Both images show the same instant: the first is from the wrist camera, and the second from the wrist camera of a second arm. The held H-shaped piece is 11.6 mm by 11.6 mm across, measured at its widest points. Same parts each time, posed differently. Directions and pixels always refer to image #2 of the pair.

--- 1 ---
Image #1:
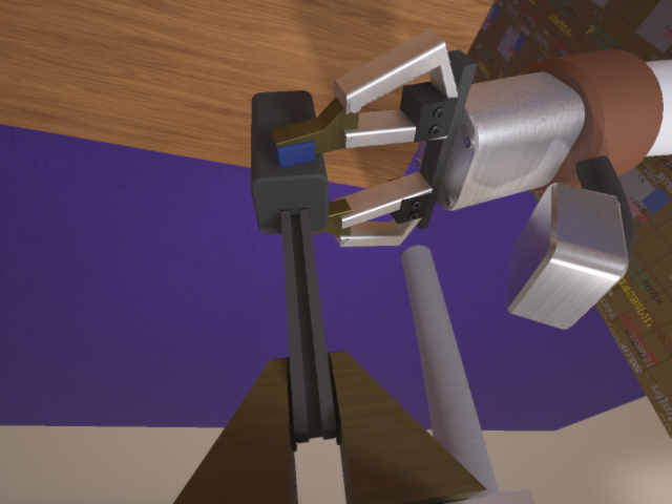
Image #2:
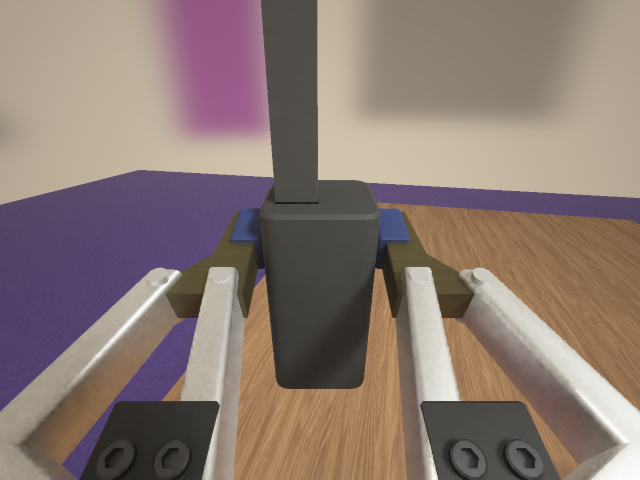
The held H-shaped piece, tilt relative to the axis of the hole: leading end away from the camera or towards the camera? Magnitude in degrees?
0°
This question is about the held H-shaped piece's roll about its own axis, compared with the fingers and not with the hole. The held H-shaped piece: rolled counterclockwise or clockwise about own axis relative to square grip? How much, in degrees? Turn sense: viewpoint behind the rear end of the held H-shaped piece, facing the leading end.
0°
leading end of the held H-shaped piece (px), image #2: (297, 195)
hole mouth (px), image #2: (297, 196)
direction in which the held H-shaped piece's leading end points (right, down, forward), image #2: [0.00, 0.88, 0.47]

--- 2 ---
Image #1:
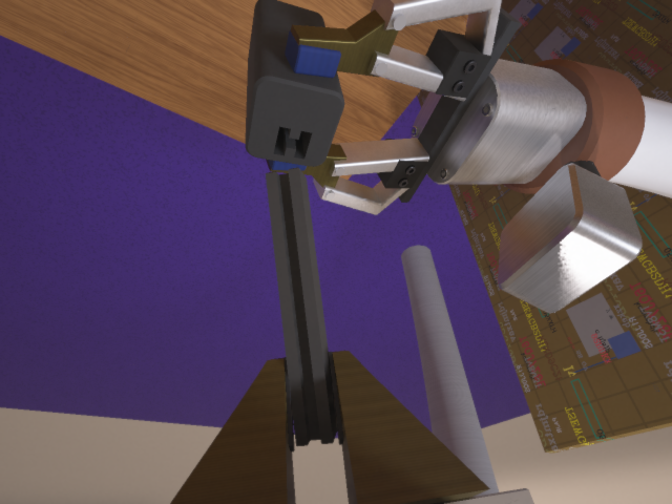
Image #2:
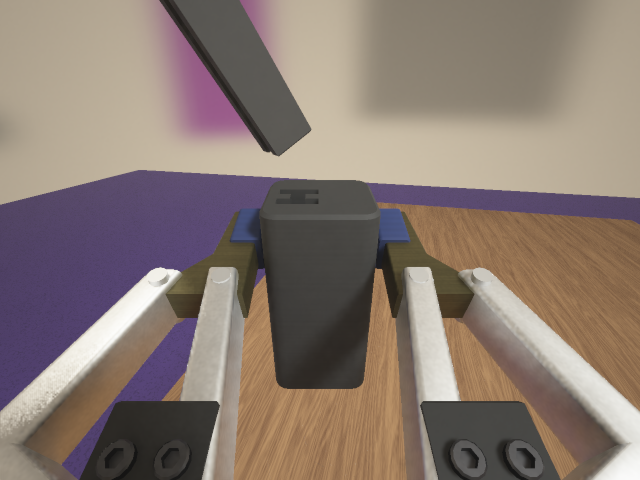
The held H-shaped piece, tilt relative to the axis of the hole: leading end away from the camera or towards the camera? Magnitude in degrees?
away, 9°
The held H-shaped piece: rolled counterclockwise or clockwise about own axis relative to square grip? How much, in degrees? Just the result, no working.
counterclockwise, 12°
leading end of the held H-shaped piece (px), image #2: (287, 141)
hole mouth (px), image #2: (297, 196)
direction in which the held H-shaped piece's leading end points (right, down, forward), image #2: [0.48, 0.68, 0.56]
